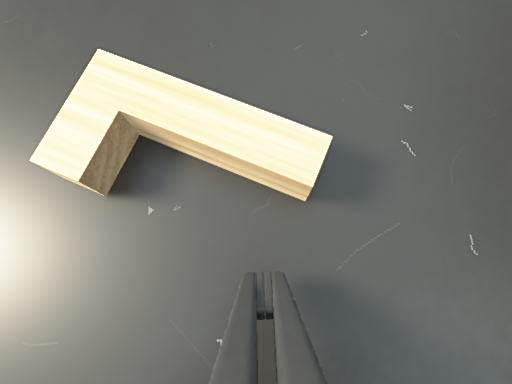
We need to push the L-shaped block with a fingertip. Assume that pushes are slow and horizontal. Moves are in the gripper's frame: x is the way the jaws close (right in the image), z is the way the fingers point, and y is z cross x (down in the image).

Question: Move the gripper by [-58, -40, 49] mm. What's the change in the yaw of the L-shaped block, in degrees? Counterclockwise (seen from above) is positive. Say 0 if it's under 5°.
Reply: -14

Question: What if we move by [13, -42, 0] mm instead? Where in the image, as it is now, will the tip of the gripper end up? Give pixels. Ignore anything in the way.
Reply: [313, 159]

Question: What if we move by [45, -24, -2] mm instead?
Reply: [426, 217]
